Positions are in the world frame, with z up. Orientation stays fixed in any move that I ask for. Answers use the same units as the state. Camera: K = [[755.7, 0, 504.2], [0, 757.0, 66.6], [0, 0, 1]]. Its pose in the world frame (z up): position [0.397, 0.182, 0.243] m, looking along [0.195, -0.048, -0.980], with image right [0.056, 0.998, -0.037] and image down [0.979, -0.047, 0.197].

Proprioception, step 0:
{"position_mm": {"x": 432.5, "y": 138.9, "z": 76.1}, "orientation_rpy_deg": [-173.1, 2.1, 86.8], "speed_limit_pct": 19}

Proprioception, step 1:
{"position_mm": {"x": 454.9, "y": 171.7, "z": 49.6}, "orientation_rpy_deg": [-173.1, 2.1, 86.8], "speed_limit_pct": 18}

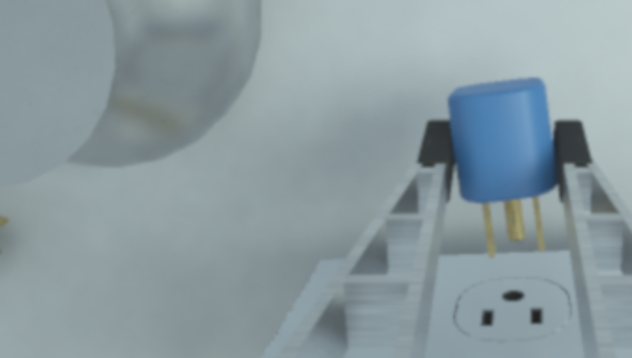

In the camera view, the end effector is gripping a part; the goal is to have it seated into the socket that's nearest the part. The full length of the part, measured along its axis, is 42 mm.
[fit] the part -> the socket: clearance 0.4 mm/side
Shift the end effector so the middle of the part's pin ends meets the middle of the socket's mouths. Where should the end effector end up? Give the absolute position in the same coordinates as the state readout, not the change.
{"x": 472.3, "y": 169.6, "z": 49.7}
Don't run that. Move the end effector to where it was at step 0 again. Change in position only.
{"x": -22.4, "y": -32.8, "z": 26.5}
